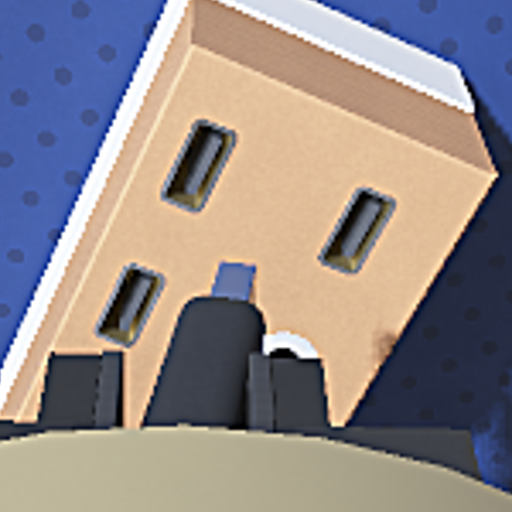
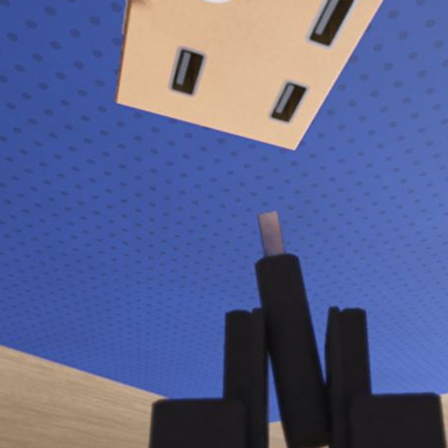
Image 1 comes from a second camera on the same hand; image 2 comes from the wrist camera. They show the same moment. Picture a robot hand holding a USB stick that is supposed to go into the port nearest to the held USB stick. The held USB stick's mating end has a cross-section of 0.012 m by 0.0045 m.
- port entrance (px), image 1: [198, 166]
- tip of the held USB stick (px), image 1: [236, 305]
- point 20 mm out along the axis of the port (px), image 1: [197, 234]
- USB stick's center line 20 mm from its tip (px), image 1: [210, 401]
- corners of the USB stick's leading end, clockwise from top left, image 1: [219, 260], [257, 264], [253, 349], [216, 345]
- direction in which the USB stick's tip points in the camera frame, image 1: [0.10, -0.50, 0.86]
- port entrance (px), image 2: [288, 102]
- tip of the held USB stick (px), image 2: [268, 226]
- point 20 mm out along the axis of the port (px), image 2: [289, 167]
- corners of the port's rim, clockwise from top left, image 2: [287, 81], [307, 87], [288, 122], [269, 117]
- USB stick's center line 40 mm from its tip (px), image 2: [300, 394]
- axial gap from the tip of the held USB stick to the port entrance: 36.7 mm
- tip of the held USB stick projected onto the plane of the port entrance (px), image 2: [268, 101]
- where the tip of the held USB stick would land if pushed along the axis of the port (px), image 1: [232, 170]
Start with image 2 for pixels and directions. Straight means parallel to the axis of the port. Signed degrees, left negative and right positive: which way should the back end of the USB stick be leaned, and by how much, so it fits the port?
-9°
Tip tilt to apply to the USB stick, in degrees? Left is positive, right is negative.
-9°
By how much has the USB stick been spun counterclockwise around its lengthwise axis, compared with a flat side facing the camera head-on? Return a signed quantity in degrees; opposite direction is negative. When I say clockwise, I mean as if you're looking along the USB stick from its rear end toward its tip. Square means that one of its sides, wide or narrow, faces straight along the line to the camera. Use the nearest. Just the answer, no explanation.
-3
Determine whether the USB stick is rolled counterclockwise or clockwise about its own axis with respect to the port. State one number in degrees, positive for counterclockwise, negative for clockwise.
+22
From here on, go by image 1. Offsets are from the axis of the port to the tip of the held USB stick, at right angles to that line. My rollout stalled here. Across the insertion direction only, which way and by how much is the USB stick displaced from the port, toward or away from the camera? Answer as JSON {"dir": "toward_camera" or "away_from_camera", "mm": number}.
{"dir": "away_from_camera", "mm": 0.7}
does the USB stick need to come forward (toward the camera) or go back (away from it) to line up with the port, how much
forward, 0.7 mm
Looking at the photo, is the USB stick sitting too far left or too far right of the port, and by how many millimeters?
Too far right, 4.9 mm
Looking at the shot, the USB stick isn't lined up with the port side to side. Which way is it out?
Right
